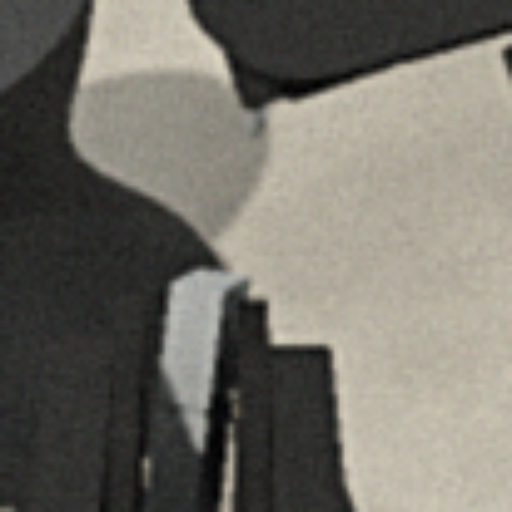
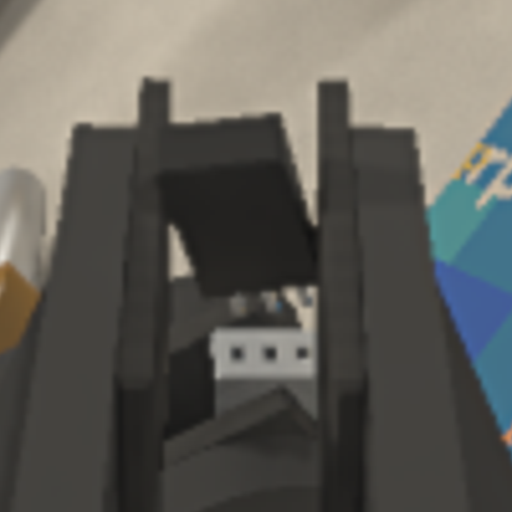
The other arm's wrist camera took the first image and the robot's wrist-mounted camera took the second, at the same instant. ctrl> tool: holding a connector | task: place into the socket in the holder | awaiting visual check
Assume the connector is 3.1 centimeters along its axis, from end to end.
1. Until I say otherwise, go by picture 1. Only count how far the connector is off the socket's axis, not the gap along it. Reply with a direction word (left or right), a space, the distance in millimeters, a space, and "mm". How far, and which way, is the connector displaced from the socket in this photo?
right 2 mm
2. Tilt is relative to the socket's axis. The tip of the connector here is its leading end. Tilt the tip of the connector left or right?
Right
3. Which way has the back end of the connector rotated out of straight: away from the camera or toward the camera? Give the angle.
Toward the camera, 9.2°
